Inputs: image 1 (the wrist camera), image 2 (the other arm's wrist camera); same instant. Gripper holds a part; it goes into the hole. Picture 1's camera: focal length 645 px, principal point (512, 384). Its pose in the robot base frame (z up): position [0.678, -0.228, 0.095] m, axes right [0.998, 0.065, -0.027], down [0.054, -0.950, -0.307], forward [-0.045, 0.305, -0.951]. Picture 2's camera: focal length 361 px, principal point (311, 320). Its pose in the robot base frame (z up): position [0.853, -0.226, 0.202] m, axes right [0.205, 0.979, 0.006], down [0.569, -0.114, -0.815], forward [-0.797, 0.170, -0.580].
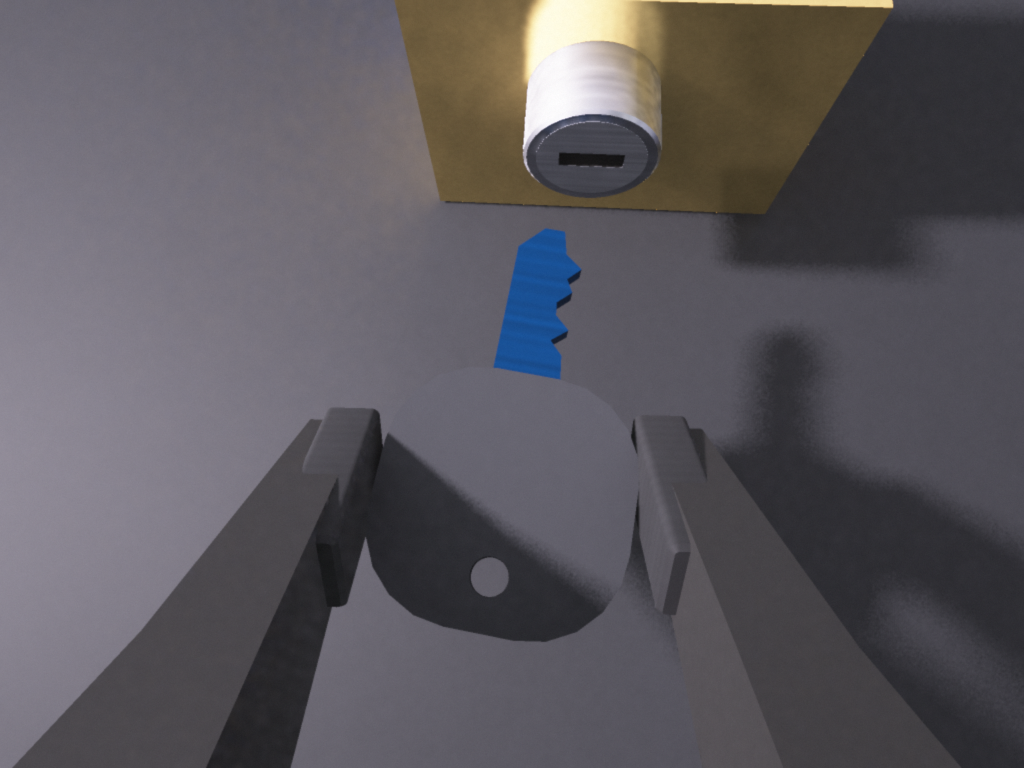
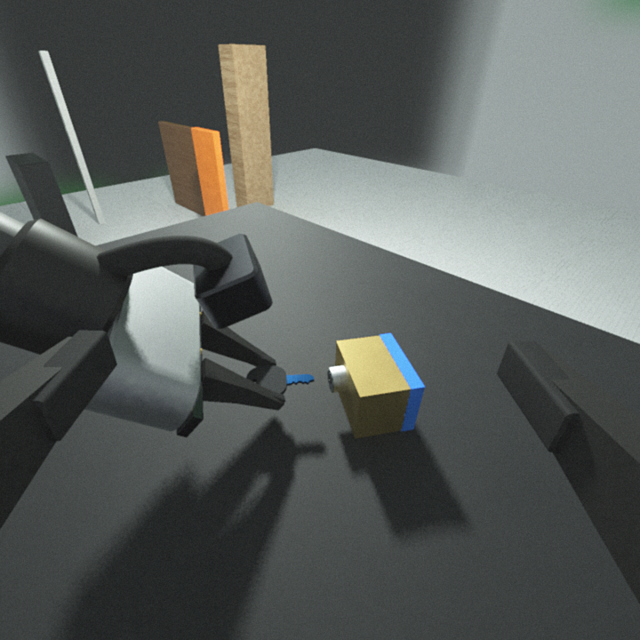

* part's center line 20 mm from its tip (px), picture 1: (525, 389)
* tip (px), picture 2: (314, 379)
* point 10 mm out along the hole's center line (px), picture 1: (588, 230)
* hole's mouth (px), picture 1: (591, 159)
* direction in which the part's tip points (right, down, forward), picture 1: [0.19, -0.94, 0.29]
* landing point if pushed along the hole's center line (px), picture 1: (558, 162)
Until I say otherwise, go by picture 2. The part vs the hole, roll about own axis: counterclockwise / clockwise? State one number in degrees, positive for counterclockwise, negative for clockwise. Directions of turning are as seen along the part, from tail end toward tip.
-2
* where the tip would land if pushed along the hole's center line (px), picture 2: (328, 377)
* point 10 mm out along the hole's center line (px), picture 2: (315, 382)
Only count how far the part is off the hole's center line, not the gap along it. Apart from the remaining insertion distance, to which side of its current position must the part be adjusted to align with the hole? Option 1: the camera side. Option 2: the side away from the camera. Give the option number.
1
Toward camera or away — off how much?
3.5 mm away from the camera.
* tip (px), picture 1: (554, 234)
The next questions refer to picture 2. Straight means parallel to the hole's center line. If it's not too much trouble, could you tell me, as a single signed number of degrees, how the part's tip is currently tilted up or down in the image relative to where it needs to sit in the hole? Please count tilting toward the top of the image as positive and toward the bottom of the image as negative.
-5°
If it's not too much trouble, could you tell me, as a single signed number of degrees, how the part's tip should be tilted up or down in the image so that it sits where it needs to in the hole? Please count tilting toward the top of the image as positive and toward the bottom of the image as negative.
+5°
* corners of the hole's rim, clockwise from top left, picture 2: (328, 374), (331, 383), (331, 385), (328, 377)
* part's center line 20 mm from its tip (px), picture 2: (284, 380)
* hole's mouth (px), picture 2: (330, 380)
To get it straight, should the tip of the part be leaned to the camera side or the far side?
Lean it 5° to the far side.
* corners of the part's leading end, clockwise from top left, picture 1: (545, 228), (565, 231), (563, 241), (544, 238)
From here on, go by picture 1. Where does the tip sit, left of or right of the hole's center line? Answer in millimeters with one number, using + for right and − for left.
-4.1
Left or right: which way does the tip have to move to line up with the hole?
right
